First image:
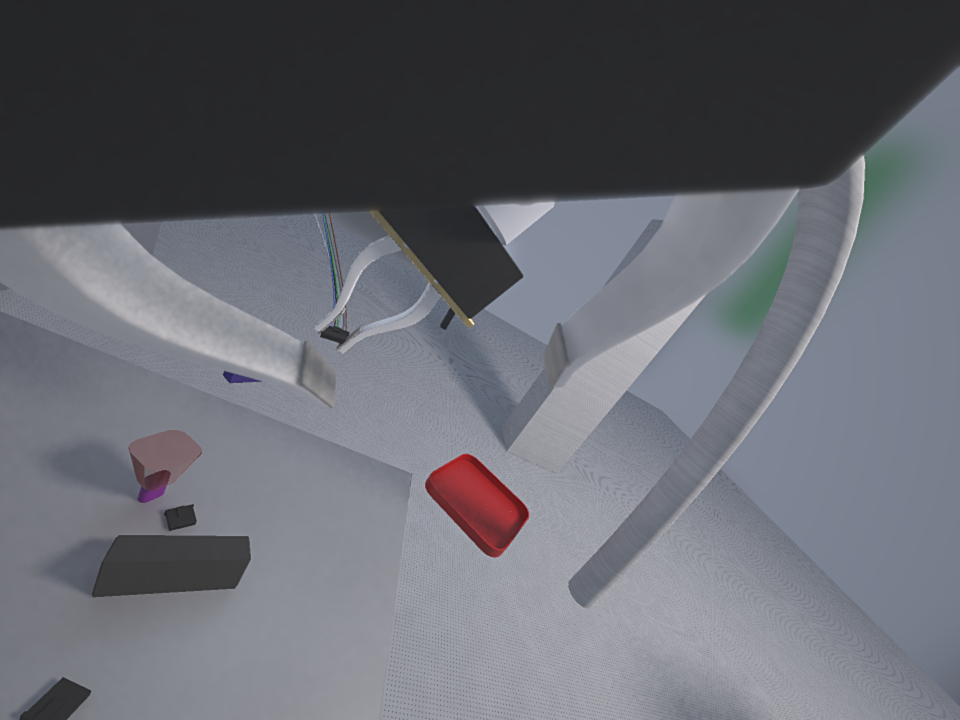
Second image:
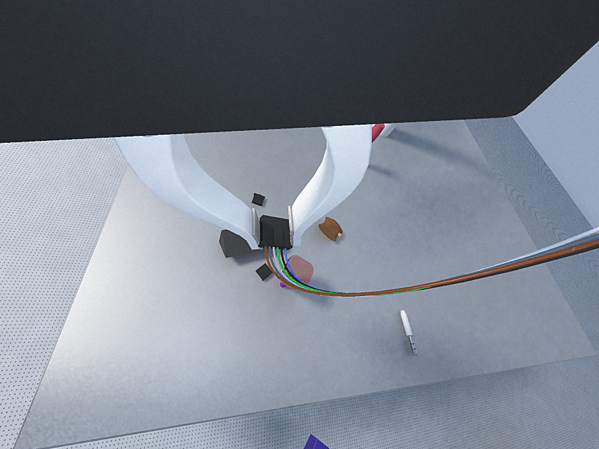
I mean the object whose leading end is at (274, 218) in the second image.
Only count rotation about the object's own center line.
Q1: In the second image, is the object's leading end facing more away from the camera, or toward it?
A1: Away
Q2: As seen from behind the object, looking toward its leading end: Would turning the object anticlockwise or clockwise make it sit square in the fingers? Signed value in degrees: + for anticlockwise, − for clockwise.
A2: +29.2
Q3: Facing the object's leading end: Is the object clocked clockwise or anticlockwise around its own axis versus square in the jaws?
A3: Anticlockwise
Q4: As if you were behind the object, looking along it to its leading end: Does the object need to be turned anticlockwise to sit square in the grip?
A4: Yes
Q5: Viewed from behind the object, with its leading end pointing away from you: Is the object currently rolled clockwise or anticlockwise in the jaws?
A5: Clockwise
